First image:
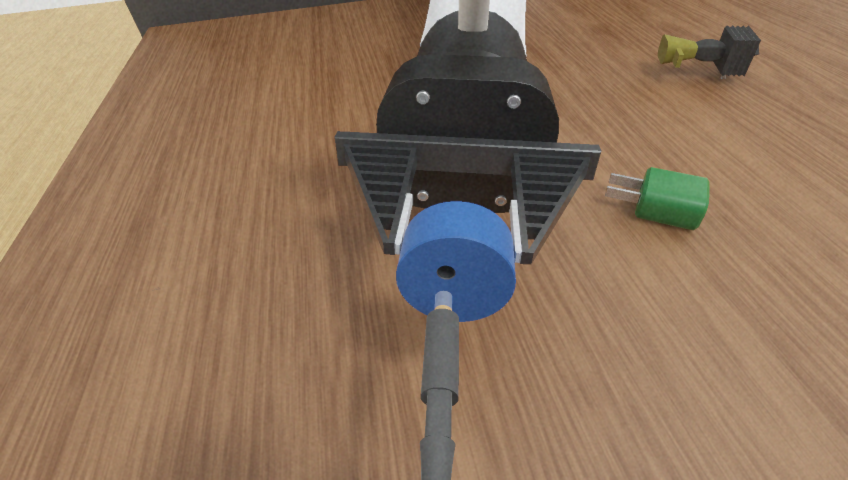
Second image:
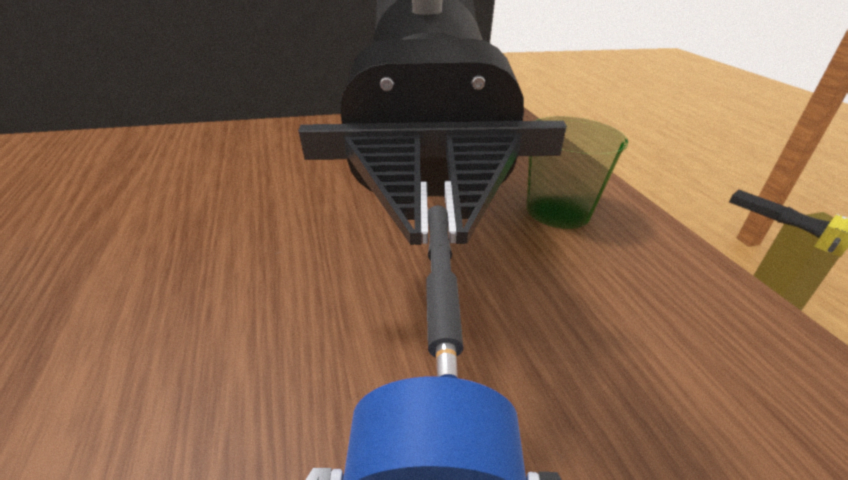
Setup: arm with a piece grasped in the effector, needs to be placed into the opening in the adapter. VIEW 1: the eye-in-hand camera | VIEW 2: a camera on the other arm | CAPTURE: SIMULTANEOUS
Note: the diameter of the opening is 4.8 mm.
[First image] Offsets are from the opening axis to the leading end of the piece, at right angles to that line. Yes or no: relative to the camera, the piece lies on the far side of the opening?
Yes
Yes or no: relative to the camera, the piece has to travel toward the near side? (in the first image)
Yes
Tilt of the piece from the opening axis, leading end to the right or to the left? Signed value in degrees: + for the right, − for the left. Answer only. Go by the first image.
-2.3
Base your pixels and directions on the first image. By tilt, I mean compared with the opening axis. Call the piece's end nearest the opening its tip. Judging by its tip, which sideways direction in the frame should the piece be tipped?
Right
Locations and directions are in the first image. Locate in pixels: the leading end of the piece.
(443, 296)
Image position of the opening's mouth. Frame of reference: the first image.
(446, 272)
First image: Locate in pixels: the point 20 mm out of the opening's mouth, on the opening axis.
(440, 329)
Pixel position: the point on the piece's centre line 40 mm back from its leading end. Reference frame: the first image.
(437, 446)
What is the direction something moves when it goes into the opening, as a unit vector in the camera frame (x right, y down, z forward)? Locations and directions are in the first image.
[0.10, -0.63, 0.77]
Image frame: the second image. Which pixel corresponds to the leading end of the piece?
(447, 379)
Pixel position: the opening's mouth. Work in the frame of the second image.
(448, 411)
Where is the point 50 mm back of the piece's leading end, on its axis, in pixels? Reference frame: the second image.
(438, 231)
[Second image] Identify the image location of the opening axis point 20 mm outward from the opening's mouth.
(446, 331)
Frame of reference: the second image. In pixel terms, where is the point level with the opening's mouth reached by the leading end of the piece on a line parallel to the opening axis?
(448, 414)
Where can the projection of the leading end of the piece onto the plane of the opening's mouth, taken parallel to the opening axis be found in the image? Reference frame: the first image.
(445, 275)
